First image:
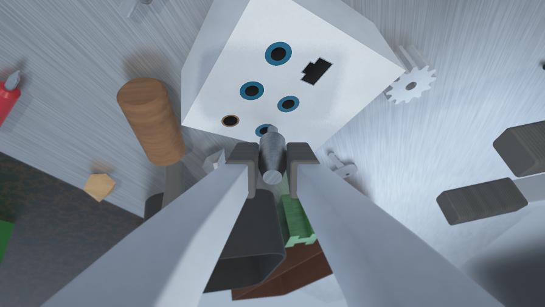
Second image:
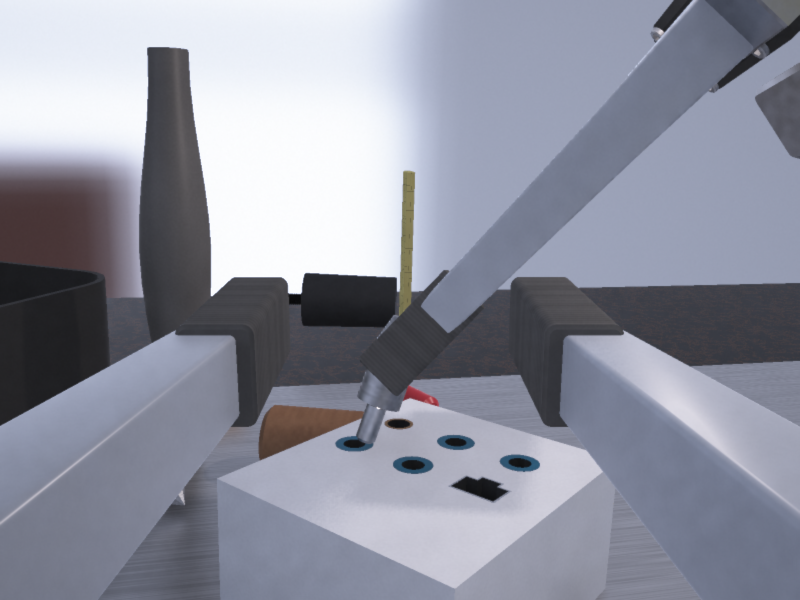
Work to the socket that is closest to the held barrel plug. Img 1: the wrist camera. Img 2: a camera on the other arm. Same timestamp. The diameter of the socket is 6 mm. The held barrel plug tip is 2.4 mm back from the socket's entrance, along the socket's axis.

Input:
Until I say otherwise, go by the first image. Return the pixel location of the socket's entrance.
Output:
(265, 130)
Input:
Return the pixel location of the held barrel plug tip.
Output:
(272, 129)
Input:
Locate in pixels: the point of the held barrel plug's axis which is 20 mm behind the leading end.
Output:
(272, 154)
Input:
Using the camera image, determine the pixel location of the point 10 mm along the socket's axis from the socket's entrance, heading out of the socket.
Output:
(268, 146)
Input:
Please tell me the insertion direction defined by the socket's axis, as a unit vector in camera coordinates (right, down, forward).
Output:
[-0.18, -0.81, 0.56]
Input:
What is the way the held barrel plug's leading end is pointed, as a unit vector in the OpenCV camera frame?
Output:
[0.00, -0.62, 0.79]
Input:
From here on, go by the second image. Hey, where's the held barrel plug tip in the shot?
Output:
(364, 441)
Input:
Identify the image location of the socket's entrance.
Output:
(354, 443)
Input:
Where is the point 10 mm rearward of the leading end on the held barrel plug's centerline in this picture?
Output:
(376, 406)
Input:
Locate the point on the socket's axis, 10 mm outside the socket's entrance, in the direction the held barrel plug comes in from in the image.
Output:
(354, 409)
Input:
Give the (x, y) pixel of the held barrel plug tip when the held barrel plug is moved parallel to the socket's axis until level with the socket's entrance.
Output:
(364, 449)
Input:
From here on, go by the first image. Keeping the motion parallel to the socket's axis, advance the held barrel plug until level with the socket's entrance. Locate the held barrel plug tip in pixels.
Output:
(271, 125)
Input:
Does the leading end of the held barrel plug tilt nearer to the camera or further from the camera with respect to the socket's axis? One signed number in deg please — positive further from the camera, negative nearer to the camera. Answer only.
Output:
18
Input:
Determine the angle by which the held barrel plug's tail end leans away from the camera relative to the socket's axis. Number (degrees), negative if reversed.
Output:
-18
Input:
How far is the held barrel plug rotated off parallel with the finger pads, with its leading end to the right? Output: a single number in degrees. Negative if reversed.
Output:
0
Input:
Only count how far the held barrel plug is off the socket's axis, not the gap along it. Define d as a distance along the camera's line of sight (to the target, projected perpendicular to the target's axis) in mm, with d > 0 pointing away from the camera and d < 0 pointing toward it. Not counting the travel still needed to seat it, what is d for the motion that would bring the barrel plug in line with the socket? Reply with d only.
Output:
3
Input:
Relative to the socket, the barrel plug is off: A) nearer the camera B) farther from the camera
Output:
A
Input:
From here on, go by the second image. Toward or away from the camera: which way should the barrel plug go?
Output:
Away from the camera
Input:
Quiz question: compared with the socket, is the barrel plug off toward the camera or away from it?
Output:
Toward it
